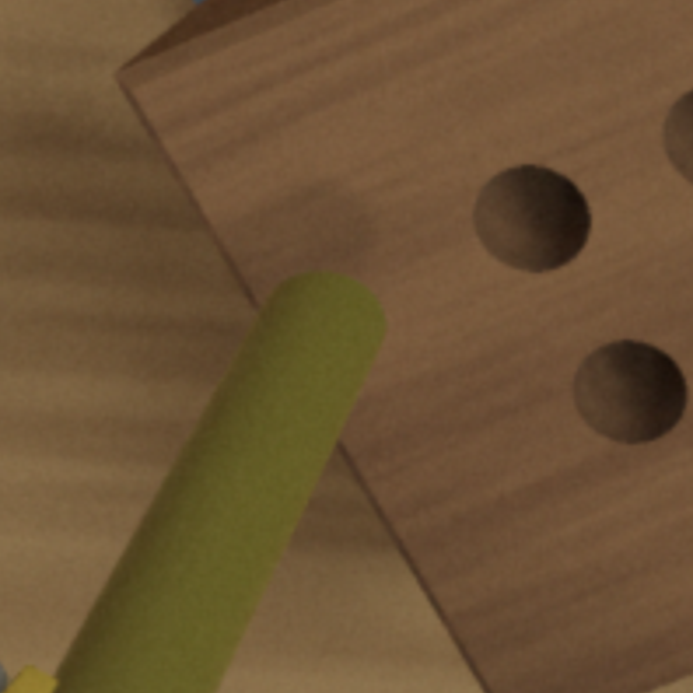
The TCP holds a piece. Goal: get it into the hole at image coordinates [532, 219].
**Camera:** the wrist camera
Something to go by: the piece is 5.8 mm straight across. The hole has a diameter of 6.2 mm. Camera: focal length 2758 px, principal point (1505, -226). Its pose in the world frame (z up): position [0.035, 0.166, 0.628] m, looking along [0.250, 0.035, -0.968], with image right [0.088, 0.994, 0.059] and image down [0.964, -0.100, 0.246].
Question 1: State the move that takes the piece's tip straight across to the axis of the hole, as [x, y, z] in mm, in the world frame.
[1.4, 5.8, 0.0]
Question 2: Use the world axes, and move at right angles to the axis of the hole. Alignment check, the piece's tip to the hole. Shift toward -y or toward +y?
+y
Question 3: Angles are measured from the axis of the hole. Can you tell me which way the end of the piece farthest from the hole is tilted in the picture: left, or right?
Right
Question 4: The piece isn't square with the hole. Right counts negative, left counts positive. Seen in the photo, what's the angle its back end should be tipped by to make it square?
4°
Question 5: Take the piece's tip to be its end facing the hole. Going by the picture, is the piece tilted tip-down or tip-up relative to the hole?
tip-up
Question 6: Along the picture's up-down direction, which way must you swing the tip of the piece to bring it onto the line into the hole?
Downward
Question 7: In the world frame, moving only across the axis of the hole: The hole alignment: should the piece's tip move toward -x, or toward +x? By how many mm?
1.4 mm +x
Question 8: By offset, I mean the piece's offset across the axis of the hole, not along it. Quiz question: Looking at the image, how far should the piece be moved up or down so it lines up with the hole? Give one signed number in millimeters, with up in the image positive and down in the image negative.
-0.9 mm
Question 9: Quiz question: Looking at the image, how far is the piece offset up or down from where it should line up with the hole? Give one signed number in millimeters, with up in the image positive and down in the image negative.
+0.9 mm
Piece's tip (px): (323, 323)
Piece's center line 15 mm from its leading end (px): (229, 505)
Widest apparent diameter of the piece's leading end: 126 px
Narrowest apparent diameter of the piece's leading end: 103 px
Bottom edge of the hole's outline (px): (537, 272)
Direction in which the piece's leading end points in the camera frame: [-0.12, -0.34, 0.93]
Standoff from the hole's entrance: 14.4 mm
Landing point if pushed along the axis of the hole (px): (419, 205)
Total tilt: 7 deg
